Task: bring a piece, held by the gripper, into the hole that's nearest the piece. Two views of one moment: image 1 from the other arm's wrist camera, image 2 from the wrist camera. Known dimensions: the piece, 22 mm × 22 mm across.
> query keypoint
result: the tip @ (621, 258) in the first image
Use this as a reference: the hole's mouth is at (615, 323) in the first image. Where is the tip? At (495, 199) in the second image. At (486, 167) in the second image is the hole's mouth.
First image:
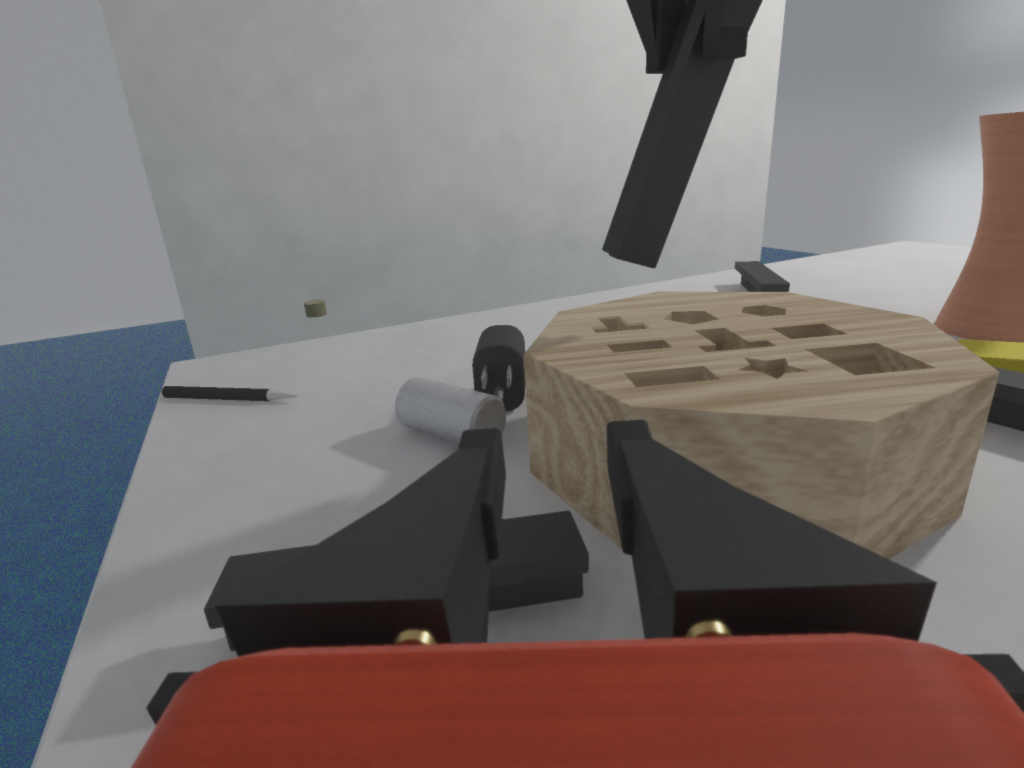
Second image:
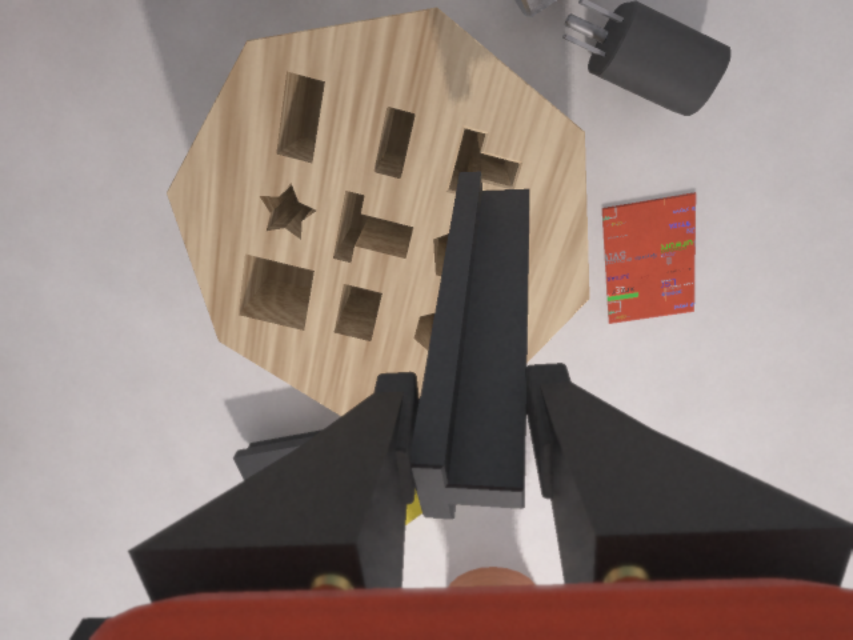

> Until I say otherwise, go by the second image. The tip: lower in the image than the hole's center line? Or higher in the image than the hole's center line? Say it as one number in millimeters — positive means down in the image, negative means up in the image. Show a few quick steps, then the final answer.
Tip at (495, 199), hole at (486, 167)
Gap along the axis ≈ 29.0 mm
Pushed straight in, it lands at (491, 179)
Its miss has a component of 11.6 px down in the image
Scale that way ≈ 2.72 px/mm
Offset = 11.6 / 2.72 = 4.3 mm
=> 4.3
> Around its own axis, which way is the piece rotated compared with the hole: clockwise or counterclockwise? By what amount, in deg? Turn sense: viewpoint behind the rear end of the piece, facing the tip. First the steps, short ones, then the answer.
Across its tip, its midline runs from (464, 200) to (527, 198)
Matched to the hole, that would run from (465, 191) to (526, 207)
So it's rolled about 19° counterclockwise
=> Counterclockwise, 19 deg
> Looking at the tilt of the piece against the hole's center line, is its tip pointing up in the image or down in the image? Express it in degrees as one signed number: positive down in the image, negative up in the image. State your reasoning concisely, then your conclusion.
Tip at (495, 199)
50 mm back along its center line: (486, 305)
If it were straight, that would be at (507, 251)
The difference has a component of 59.3 px down in the image
At about 3.59 px/mm, that's 59.3 / 3.59 = 16.5 mm
Its rear end leans asin(16.5 / 50) = 19° that way, so its tip points up in the image
=> -19
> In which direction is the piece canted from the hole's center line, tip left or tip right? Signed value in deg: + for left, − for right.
-5
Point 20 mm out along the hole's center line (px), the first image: (615, 280)
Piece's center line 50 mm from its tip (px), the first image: (663, 142)
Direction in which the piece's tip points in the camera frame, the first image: [-0.29, 0.91, 0.31]
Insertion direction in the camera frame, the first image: [0.06, 0.93, 0.36]
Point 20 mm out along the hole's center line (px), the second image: (489, 180)
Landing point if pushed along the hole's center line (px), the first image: (621, 321)
